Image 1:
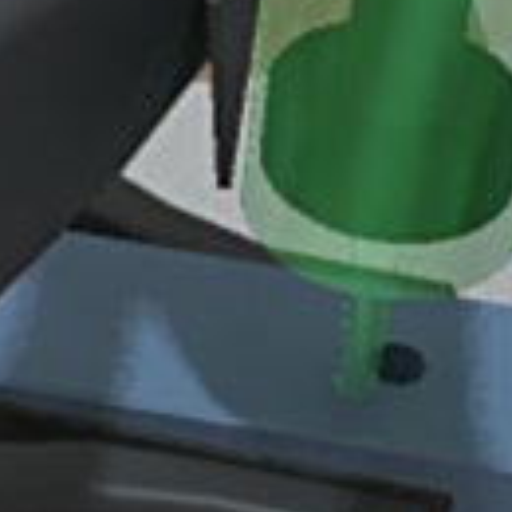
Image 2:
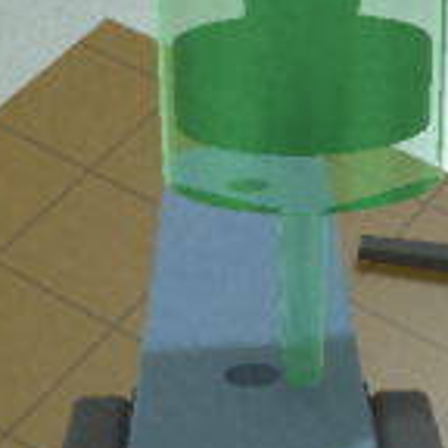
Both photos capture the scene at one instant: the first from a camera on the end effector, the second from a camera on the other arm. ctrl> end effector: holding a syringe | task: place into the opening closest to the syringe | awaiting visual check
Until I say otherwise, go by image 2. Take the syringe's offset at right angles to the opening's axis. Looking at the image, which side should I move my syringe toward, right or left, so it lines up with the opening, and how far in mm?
Left, 4.2 mm
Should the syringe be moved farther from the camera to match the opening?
Yes
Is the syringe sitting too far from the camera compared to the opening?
No
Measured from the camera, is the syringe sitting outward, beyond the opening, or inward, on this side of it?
Inward
